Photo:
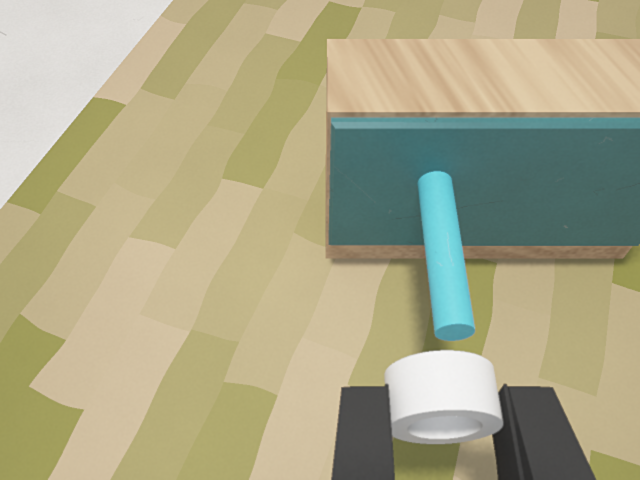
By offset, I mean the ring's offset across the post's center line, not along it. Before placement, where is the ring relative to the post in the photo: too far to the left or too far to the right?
It's too far to the left.
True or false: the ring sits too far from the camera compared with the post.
False
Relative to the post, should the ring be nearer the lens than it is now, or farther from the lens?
Farther
